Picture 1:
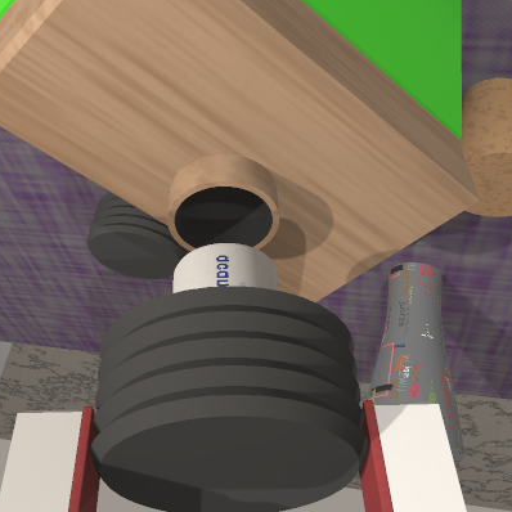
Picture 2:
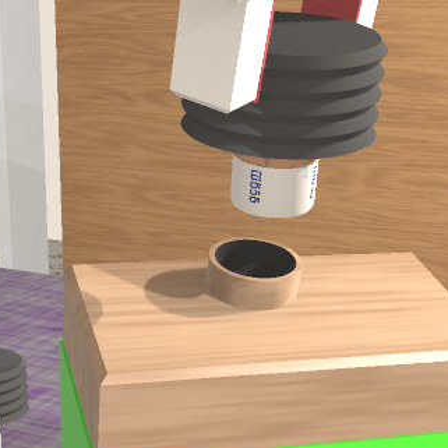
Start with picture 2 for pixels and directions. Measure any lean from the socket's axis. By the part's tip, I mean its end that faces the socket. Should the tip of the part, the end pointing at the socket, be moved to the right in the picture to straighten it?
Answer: No

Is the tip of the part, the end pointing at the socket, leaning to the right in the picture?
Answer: Yes

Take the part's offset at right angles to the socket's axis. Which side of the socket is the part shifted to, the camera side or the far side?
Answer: The camera side, 1 mm.

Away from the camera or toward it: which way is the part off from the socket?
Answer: toward

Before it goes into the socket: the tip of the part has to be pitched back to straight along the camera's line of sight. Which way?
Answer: Away from the lens

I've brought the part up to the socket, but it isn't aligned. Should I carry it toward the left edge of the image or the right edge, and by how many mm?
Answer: The left edge, 2 mm
